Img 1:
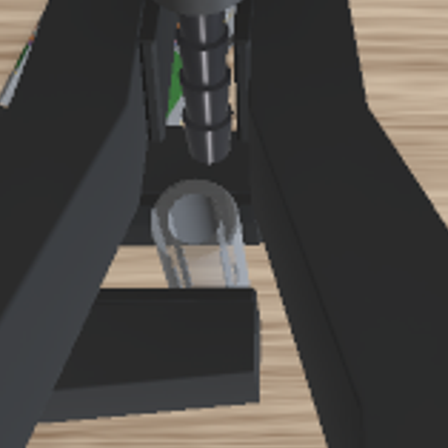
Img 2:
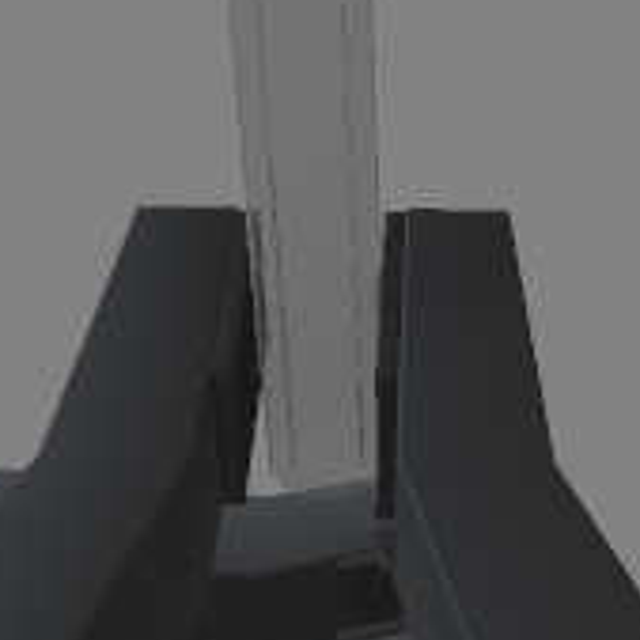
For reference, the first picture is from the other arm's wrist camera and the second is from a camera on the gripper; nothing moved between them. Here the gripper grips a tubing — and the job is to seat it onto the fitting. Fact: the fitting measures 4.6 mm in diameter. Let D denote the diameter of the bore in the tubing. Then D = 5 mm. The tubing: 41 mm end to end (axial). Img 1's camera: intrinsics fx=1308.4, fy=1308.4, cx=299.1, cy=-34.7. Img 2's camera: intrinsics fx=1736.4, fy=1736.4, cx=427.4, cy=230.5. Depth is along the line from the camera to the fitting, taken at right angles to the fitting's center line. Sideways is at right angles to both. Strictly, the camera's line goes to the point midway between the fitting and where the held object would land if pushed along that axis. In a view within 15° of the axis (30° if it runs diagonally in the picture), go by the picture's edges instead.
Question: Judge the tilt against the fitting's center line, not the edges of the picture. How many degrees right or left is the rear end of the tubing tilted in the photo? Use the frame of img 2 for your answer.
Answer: 17.1° right.

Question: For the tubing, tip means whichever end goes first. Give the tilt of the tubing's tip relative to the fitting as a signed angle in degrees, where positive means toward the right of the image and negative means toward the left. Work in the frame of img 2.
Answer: -17.1°

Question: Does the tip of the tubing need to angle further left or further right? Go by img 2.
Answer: Further right

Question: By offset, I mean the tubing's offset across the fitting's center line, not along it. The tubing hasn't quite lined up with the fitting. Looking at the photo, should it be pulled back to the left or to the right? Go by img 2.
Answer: It should be pulled back to the right.

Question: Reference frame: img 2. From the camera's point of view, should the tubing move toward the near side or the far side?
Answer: Toward the far side.

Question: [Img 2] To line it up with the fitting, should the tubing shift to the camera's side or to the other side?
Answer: the other side

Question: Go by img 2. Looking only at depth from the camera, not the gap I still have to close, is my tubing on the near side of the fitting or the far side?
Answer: It's on the near side.
